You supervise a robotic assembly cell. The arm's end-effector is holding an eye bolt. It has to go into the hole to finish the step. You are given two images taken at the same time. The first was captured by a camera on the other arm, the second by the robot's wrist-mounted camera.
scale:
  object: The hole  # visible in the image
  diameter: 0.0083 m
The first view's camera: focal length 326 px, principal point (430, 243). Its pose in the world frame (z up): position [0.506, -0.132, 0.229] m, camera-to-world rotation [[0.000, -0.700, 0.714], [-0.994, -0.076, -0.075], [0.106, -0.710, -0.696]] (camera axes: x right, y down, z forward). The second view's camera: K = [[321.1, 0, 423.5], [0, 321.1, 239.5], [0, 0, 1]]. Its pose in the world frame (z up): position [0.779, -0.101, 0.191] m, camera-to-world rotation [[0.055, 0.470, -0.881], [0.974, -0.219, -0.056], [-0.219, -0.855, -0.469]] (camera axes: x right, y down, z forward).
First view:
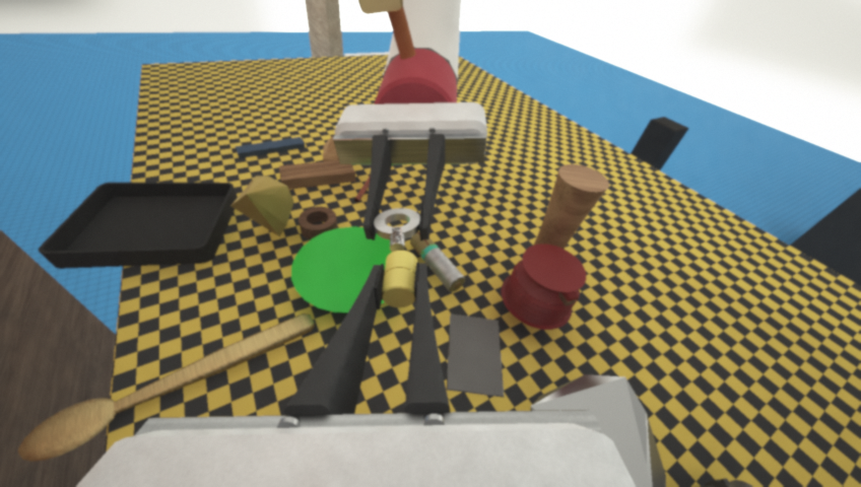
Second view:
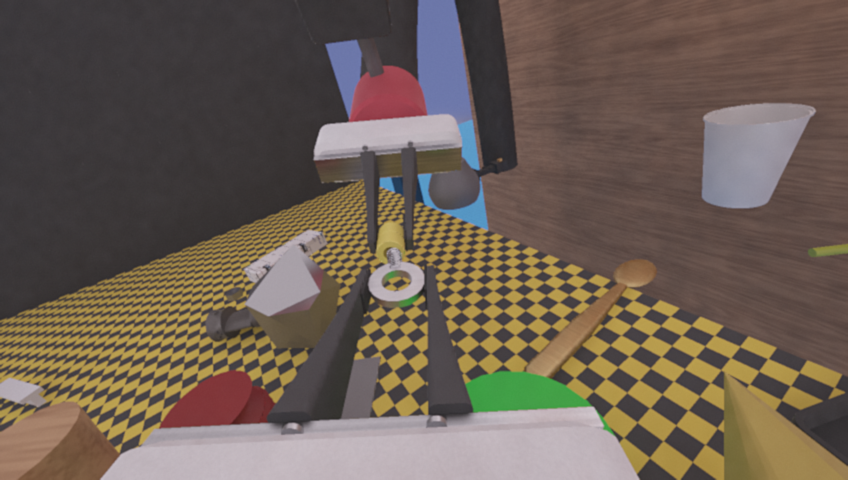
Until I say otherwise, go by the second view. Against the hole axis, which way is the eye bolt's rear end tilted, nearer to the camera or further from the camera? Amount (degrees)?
6° further

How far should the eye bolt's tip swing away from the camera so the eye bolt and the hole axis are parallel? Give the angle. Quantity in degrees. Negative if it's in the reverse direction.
6

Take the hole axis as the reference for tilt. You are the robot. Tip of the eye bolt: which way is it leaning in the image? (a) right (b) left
b

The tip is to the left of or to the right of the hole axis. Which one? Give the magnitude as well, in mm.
1.9 mm right

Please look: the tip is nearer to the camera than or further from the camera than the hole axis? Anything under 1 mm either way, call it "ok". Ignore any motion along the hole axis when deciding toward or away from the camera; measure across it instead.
Nearer

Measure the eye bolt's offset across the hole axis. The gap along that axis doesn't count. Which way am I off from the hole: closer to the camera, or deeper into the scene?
Closer to the camera.
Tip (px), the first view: (397, 248)
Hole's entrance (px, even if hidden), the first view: (401, 261)
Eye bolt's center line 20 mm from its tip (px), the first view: (397, 227)
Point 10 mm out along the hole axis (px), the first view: (403, 247)
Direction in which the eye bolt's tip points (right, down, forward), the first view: [0.07, 0.59, -0.80]
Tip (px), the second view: (394, 253)
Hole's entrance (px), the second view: (390, 253)
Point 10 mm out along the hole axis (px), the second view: (390, 263)
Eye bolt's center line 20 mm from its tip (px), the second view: (396, 278)
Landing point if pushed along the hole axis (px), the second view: (394, 247)
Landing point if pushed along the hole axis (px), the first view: (396, 256)

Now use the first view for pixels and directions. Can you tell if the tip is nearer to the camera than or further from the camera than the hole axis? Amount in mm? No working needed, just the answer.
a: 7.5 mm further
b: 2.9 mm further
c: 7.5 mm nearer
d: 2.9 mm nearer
d

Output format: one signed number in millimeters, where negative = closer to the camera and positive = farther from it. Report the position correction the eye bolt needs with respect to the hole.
2.9
